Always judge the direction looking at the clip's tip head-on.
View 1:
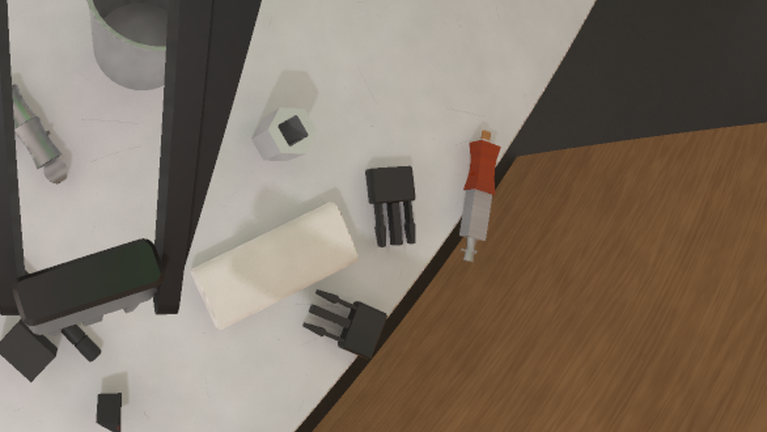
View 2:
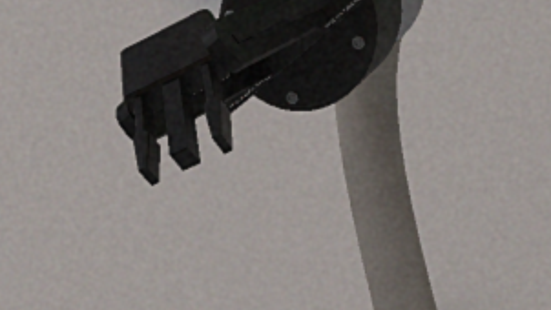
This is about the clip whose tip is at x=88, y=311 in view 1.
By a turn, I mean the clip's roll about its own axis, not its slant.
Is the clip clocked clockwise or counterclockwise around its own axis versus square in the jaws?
Clockwise
